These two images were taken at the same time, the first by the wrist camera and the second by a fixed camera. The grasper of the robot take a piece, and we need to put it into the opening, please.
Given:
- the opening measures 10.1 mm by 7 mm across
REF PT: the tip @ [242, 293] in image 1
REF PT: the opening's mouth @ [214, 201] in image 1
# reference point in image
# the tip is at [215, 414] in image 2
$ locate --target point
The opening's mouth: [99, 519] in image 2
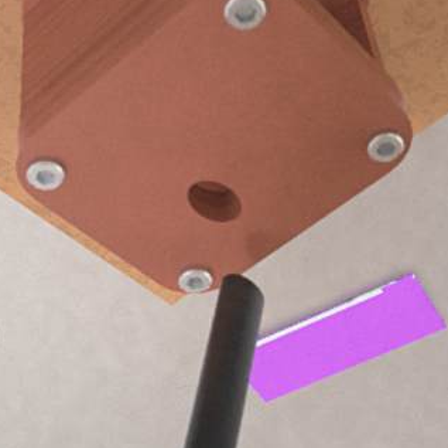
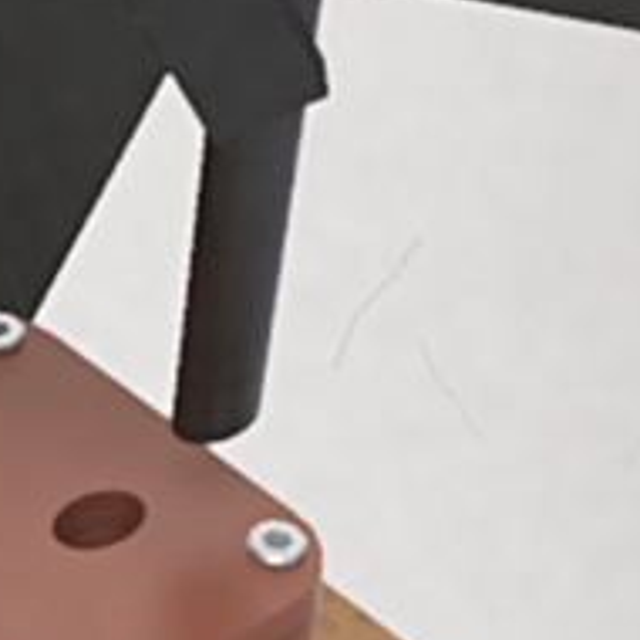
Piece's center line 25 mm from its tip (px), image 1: [216, 420]
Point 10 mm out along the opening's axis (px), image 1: [220, 246]
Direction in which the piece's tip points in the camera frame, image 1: [0.13, -0.77, 0.62]
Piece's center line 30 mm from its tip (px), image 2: [243, 204]
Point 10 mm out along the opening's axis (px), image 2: [103, 435]
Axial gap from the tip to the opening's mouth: 10 mm
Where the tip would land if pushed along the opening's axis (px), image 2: [209, 499]
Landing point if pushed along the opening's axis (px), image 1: [236, 248]
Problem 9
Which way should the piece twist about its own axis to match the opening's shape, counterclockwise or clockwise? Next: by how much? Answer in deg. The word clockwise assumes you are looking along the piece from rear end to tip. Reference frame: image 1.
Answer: Counterclockwise, 11°
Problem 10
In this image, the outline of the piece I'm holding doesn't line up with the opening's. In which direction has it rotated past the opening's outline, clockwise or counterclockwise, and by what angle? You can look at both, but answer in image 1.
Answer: Clockwise, 11°.
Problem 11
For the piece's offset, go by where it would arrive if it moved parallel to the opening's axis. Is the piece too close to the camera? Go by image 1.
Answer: No.
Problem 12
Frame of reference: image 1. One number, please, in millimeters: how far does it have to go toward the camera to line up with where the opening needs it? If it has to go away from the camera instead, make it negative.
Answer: +11 mm
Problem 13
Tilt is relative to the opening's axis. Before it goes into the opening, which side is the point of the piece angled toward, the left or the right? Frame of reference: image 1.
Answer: It's angled toward the right.
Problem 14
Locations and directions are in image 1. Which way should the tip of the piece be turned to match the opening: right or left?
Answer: Left
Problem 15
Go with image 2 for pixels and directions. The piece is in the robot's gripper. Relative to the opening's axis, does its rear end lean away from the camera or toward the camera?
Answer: Toward
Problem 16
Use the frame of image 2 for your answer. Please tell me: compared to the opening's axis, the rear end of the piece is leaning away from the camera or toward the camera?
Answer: Toward
